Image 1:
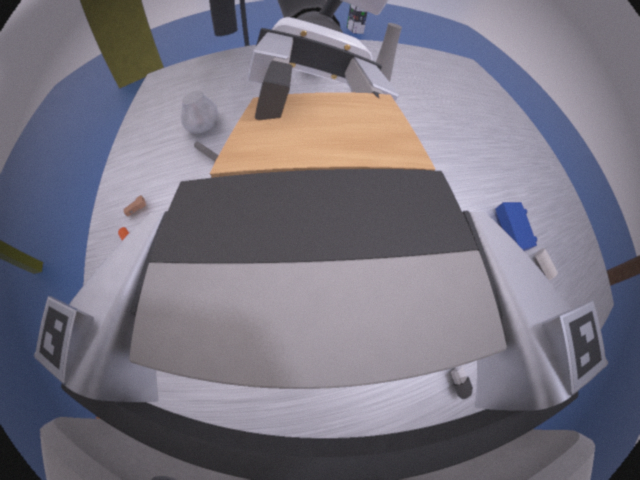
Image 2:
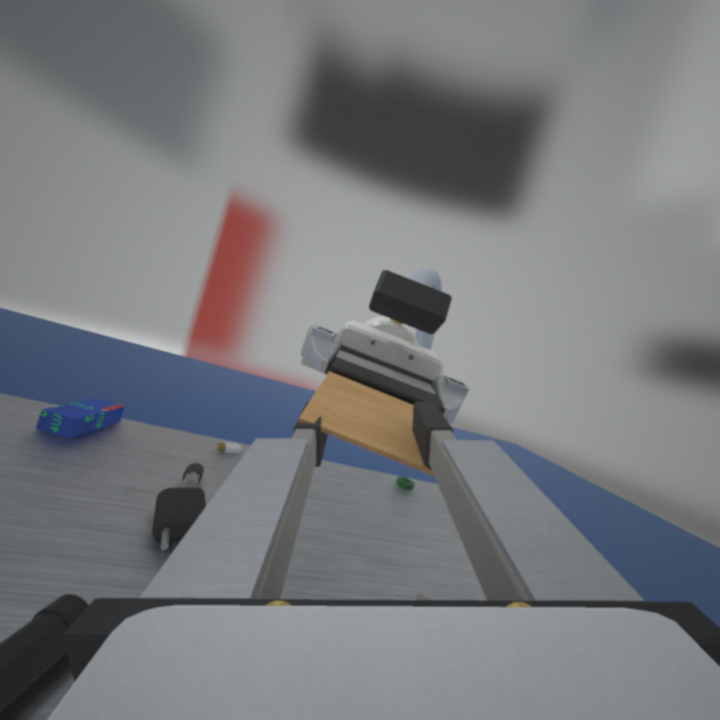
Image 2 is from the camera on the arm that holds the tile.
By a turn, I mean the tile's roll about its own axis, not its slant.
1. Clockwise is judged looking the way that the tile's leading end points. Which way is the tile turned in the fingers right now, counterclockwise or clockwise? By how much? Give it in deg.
clockwise, 21 degrees
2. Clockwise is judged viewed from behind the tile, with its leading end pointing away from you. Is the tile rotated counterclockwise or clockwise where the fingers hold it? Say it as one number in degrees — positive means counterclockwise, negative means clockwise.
-21
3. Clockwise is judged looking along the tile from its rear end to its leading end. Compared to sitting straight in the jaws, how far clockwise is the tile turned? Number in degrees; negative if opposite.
21
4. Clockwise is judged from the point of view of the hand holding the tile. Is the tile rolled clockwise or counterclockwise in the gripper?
clockwise
